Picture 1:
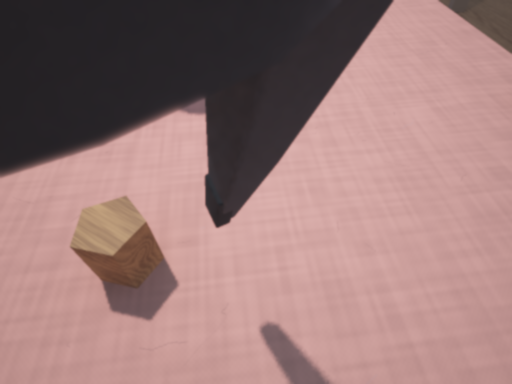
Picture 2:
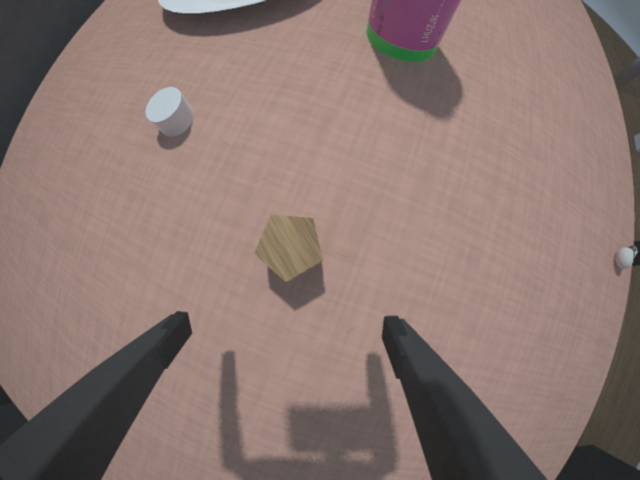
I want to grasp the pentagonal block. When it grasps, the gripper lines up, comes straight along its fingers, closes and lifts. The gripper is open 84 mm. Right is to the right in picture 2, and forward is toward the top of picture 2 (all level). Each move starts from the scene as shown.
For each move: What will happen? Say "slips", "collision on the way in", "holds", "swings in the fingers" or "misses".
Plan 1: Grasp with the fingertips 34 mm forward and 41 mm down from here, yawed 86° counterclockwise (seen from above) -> holds
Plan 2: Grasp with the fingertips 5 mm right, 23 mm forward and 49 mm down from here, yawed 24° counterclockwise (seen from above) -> holds
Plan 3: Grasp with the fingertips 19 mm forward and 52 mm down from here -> slips
